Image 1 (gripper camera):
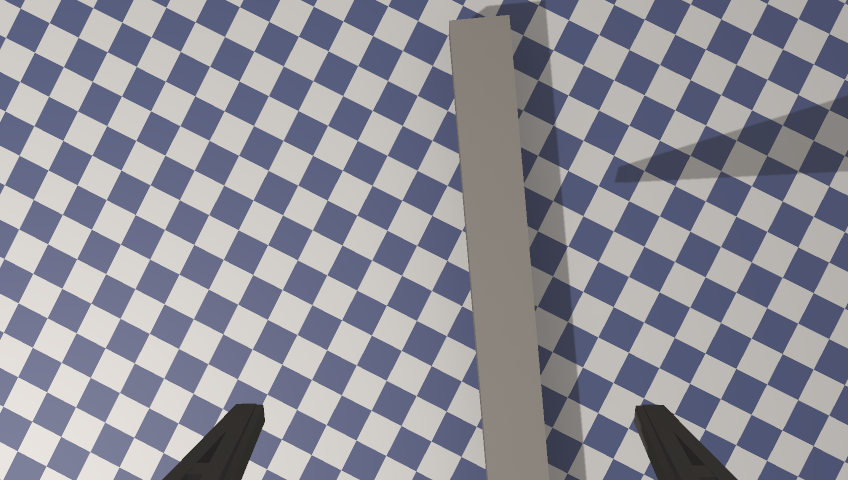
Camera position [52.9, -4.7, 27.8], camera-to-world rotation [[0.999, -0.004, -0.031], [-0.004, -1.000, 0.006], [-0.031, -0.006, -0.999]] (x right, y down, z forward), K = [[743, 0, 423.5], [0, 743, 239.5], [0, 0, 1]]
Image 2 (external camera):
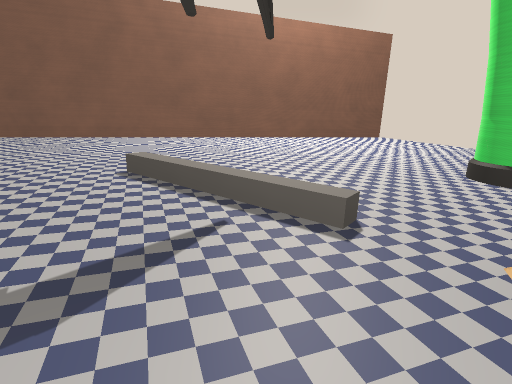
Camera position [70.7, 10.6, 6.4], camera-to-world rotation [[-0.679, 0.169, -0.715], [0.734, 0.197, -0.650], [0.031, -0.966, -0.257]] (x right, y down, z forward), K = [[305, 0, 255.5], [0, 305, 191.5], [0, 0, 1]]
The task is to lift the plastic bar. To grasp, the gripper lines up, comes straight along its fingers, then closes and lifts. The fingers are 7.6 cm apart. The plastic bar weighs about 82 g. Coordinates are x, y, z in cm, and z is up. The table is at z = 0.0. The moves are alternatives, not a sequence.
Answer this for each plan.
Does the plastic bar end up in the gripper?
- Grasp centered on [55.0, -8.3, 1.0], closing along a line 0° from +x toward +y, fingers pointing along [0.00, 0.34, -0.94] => Yes.
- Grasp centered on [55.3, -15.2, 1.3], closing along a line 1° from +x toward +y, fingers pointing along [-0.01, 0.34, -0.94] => Yes.
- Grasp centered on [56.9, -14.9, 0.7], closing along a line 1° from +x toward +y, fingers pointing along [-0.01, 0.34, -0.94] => Yes.
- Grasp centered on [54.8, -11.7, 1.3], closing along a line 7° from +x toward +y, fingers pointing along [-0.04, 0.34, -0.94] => Yes.
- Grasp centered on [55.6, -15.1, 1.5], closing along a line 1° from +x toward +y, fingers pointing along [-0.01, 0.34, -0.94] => Yes.
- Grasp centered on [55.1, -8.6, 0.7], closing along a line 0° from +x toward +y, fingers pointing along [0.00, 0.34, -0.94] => Yes.
